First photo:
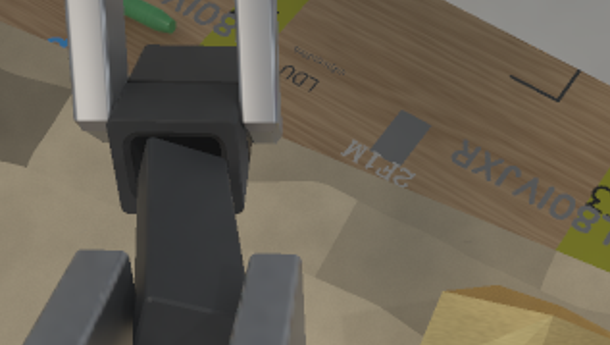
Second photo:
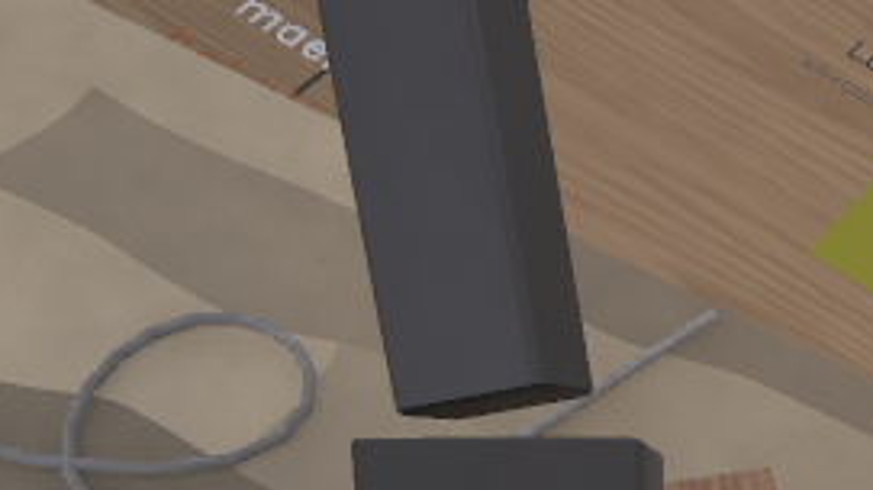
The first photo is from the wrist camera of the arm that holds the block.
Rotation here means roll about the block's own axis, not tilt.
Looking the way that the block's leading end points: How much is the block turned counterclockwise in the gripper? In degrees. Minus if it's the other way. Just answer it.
-20

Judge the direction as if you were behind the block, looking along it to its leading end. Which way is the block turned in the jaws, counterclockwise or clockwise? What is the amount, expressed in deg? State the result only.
clockwise, 20°
